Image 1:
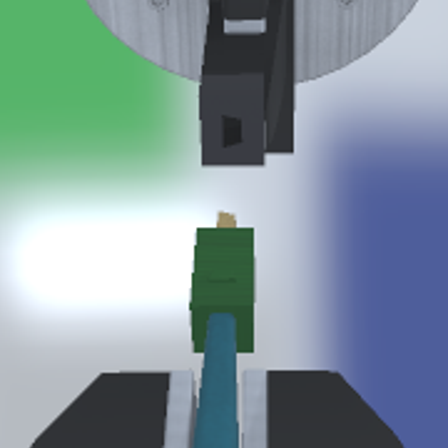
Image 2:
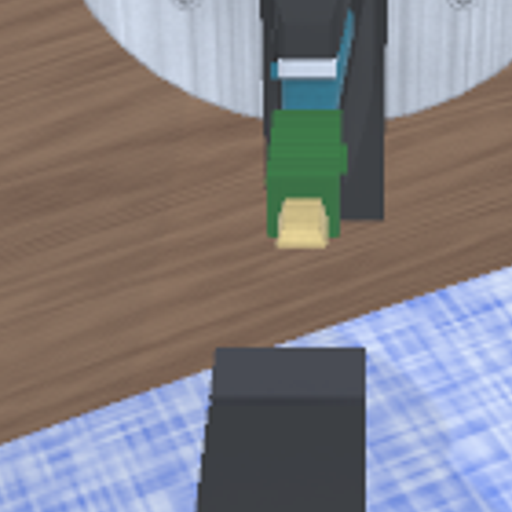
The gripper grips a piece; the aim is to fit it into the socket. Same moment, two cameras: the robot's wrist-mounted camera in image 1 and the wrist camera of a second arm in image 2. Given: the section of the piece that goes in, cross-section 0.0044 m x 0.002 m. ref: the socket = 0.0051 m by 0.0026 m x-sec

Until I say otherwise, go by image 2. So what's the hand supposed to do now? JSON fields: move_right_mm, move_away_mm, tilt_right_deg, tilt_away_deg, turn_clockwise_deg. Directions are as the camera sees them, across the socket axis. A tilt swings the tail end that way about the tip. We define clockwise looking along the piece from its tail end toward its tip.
{"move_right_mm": 0.0, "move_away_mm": 0.0, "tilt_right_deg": 0, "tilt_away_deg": 0, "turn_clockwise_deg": 0}
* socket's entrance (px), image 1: (232,131)
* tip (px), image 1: (227,225)
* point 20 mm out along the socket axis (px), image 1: (227,217)
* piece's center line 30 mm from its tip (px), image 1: (218,414)
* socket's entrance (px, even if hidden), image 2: (291,391)
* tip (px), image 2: (301,238)
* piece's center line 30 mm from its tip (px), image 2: (311,84)
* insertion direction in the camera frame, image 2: [0.02, 0.71, -0.71]
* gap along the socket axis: 21.5 mm
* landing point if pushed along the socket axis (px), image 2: (291,391)
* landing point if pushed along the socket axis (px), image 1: (232,131)
